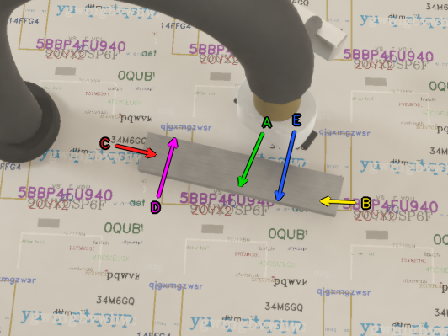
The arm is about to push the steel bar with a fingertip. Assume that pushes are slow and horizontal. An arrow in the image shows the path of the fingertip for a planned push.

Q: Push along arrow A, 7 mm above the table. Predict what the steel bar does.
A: It slides, and turns clockwise by about 20° (seen from above).
